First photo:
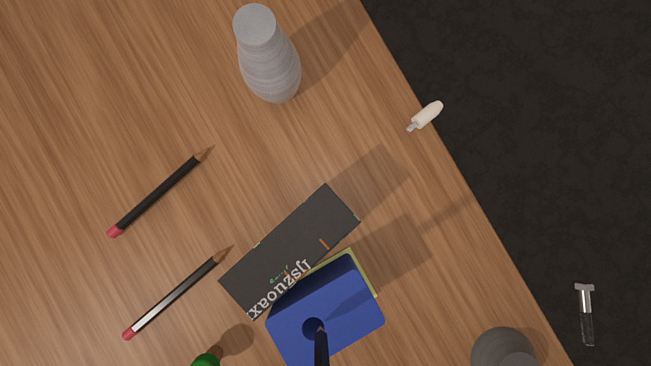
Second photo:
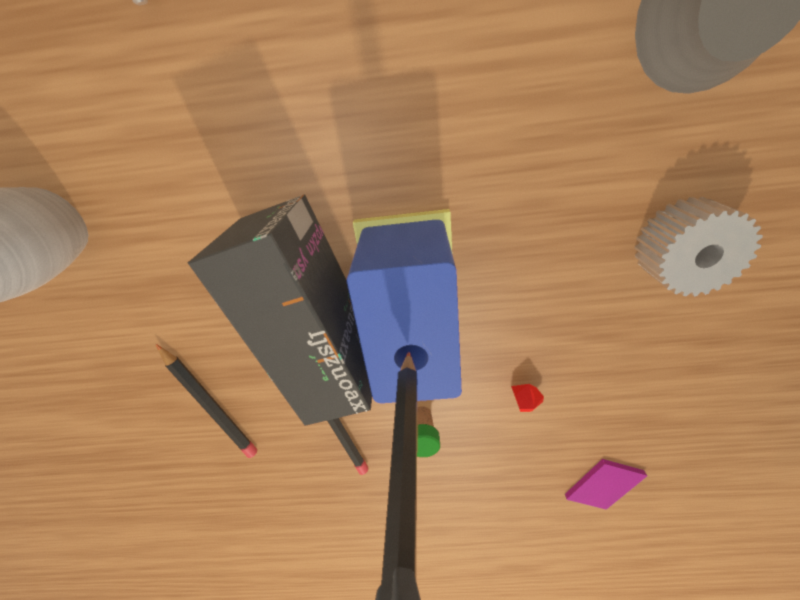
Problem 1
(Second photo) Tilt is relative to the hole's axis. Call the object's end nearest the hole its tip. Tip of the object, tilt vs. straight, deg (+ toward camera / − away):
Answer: -2.0°

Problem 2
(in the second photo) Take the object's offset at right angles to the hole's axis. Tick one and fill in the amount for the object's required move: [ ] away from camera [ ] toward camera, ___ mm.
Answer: Away from camera, 5.6 mm

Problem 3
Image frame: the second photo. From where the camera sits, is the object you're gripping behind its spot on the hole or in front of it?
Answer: In front

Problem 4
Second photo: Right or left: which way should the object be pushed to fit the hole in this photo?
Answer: It should be pushed to the right.

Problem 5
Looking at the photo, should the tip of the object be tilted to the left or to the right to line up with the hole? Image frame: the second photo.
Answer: To the left.
